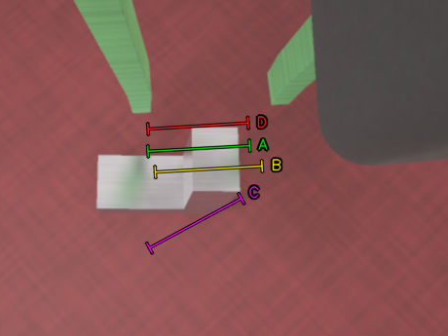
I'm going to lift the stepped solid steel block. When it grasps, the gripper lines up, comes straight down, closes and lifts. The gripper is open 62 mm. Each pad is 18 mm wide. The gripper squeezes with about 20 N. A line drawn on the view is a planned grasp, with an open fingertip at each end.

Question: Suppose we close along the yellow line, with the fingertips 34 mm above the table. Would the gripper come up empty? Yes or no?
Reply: No
